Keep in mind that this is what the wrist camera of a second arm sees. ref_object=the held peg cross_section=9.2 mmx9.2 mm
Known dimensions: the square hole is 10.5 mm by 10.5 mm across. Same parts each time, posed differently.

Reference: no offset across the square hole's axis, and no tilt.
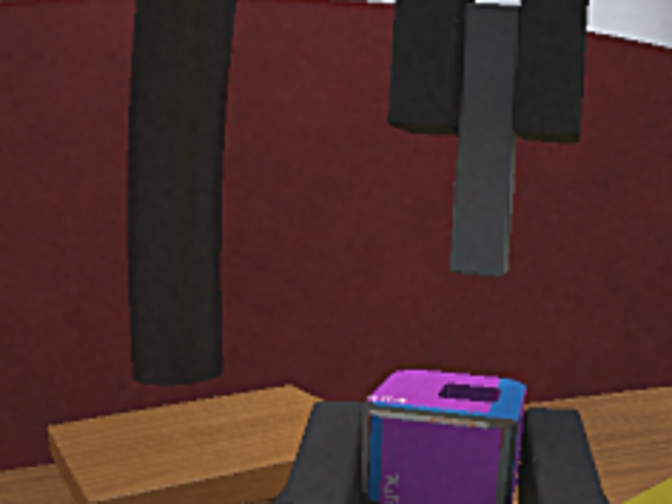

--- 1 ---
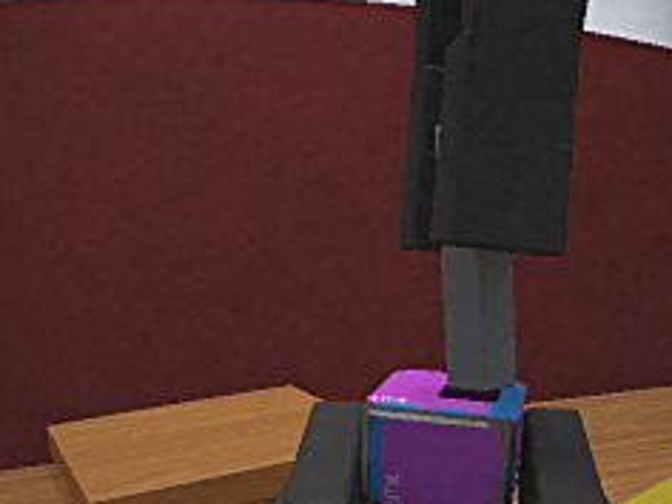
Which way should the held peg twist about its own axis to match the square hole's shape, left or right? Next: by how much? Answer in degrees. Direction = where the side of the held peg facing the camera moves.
right, 33°

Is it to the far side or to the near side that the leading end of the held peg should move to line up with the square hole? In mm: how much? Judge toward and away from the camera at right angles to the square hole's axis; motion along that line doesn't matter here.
far side, 0.7 mm

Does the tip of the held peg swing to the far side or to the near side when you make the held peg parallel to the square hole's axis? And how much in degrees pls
far side, 6°

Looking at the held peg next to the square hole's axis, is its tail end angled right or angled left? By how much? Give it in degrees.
left, 7°

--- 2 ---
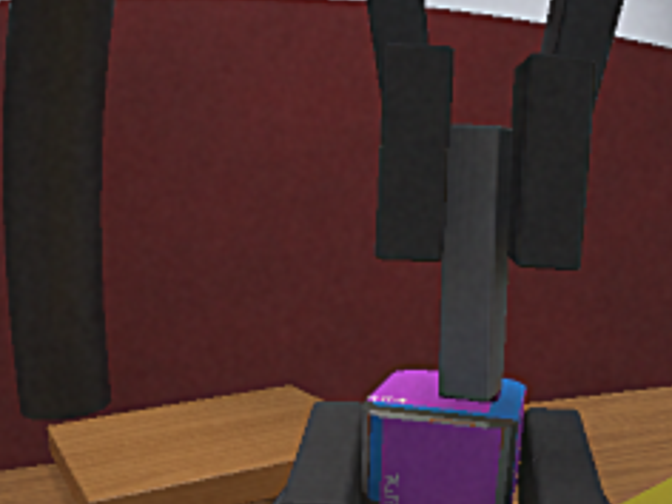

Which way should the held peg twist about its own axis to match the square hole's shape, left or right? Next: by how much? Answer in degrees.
right, 13°

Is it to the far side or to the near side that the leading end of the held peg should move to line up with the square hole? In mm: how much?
far side, 1.9 mm

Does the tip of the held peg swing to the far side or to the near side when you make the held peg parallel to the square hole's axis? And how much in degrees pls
near side, 2°

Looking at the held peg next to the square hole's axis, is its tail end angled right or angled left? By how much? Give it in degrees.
left, 2°

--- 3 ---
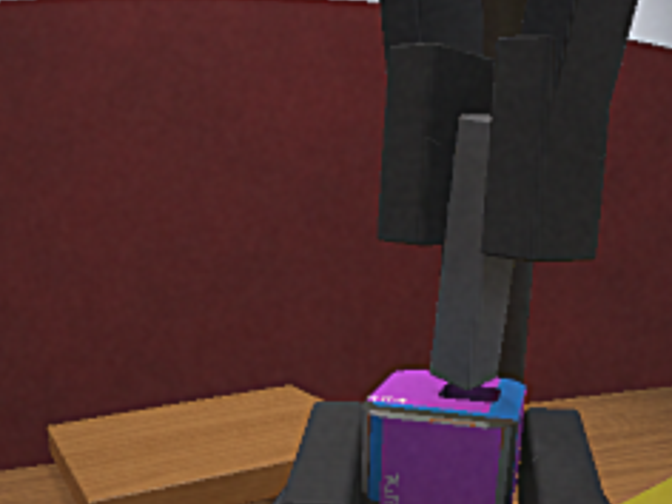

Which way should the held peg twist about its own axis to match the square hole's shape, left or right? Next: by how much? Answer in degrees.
right, 29°

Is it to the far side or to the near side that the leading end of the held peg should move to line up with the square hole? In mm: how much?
near side, 1.9 mm

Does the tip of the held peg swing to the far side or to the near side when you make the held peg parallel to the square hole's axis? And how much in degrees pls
near side, 9°

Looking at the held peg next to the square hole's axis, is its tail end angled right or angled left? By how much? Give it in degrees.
right, 3°
